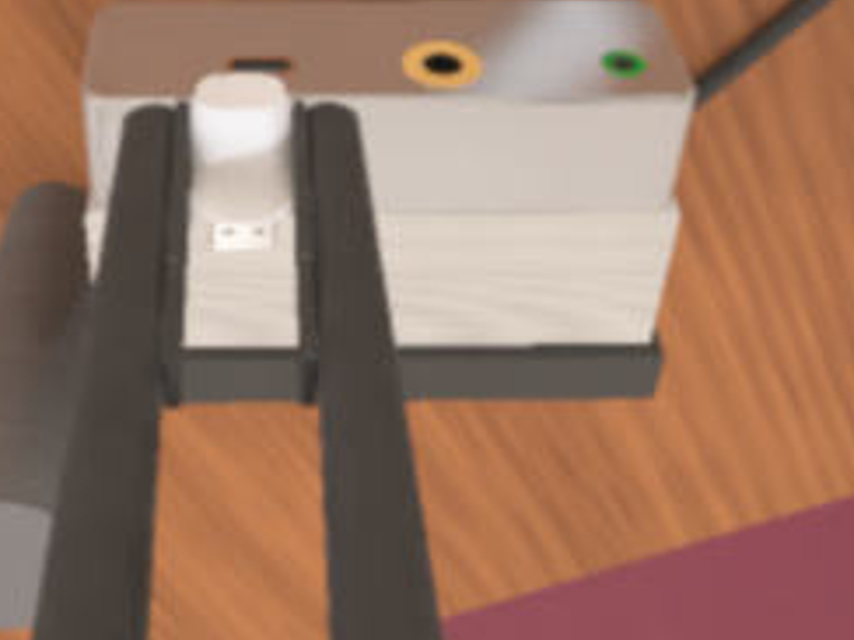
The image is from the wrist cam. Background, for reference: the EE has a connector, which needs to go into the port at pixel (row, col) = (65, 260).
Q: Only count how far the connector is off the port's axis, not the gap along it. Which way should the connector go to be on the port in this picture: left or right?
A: right

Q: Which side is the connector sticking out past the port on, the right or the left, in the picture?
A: left

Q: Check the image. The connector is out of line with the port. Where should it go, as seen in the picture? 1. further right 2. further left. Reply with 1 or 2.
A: 1

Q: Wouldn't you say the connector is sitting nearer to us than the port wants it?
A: Yes

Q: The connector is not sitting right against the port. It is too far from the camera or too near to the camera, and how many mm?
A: Too near to the camera, by 41.2 mm.

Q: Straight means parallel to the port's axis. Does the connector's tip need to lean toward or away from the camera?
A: It needs to lean toward the camera.

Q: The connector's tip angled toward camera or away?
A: away
